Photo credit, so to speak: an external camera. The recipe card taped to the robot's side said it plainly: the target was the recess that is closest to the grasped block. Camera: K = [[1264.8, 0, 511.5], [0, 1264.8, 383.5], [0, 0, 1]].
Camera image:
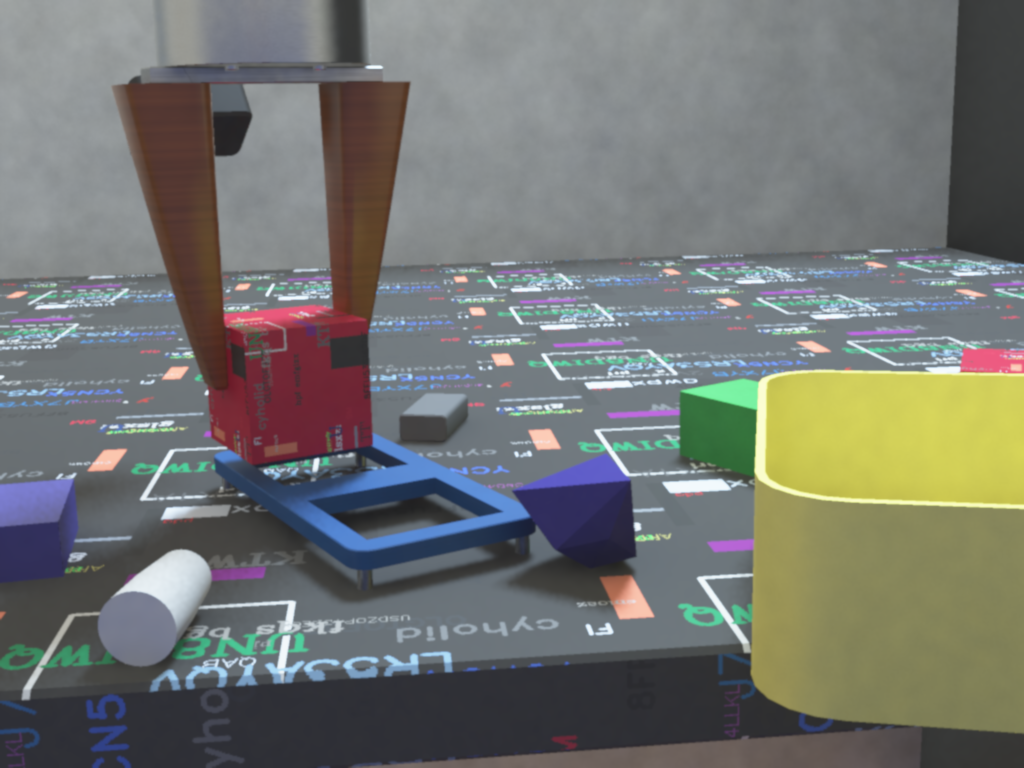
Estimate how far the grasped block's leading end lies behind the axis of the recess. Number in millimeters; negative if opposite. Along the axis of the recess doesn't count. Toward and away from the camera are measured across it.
-5

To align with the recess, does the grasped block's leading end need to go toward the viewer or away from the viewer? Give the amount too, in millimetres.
5 mm away

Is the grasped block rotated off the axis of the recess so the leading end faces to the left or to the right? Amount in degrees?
0°

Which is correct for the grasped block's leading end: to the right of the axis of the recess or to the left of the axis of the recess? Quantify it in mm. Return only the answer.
12 mm left

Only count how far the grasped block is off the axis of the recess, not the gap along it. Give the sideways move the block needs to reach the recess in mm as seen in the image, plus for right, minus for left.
+12 mm

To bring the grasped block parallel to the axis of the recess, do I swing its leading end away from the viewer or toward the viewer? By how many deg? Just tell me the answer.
0°

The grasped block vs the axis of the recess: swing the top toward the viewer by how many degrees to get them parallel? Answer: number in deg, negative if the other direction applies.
0

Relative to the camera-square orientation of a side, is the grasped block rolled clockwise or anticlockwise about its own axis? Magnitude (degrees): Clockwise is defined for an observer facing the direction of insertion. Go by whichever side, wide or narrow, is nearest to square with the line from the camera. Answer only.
20° anticlockwise
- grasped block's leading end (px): (290, 441)
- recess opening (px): (322, 460)
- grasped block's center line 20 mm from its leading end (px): (287, 392)
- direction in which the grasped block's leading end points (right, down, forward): [0.02, 0.98, 0.21]
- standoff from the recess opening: 10 mm
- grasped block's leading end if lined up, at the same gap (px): (320, 436)
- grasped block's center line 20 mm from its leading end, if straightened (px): (287, 392)
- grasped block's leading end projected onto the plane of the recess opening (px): (292, 465)
